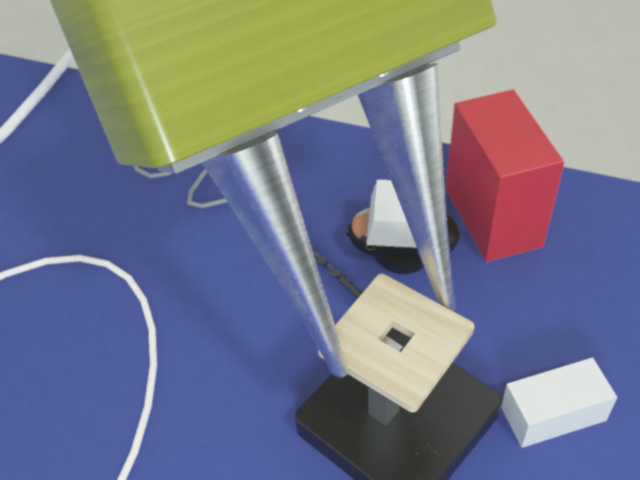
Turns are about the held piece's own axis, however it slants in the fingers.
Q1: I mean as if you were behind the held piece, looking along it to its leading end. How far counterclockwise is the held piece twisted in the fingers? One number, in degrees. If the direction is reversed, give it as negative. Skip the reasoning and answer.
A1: 18
